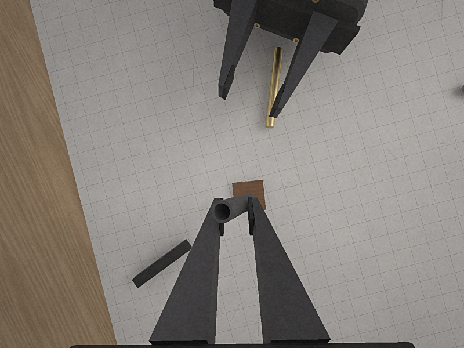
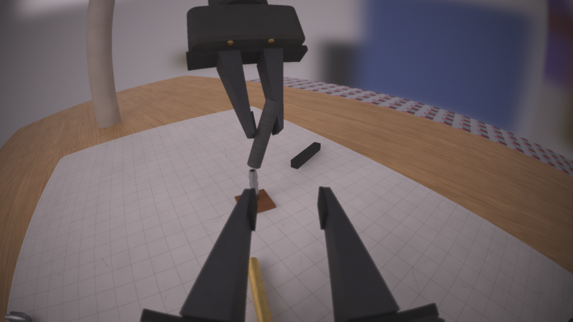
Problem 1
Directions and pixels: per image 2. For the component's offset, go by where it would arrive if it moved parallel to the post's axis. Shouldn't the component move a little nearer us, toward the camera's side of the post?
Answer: No
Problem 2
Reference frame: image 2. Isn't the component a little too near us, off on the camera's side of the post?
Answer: Yes
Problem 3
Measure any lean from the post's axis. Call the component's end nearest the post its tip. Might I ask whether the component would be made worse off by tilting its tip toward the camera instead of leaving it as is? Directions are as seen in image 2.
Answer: Yes
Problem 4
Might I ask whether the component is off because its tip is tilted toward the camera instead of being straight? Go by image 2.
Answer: Yes
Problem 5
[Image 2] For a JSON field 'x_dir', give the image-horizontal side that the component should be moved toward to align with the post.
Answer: left
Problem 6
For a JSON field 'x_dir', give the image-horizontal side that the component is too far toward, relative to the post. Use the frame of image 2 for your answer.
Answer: right
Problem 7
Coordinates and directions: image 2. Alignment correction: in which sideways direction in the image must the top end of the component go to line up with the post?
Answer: Left
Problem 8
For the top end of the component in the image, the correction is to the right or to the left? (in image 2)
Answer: left
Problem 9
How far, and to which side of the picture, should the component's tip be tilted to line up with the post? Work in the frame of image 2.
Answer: 19° to the right
